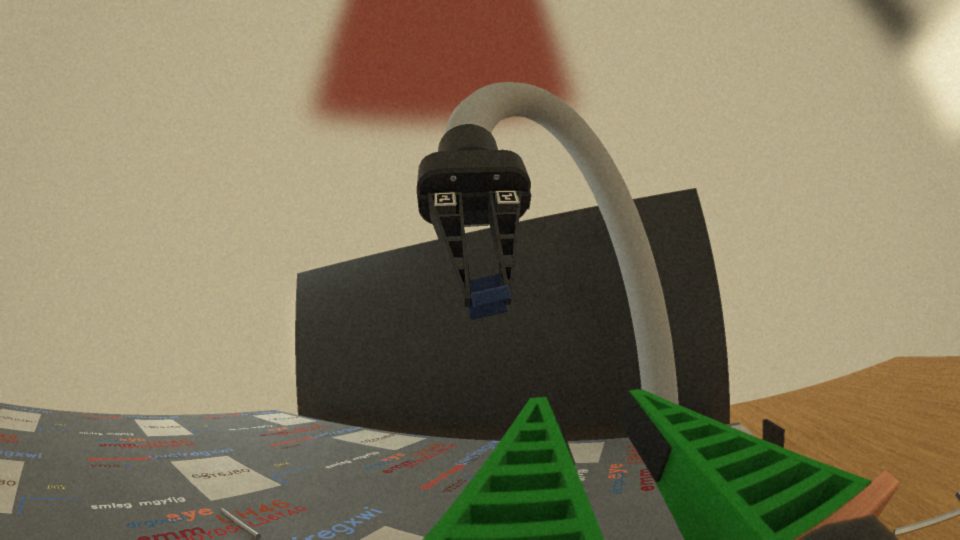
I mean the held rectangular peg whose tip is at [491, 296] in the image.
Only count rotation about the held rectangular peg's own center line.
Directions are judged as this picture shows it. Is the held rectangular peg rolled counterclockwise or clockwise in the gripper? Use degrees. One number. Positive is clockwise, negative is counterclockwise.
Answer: -9.5
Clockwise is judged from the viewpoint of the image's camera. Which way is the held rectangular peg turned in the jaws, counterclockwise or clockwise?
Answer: Counterclockwise
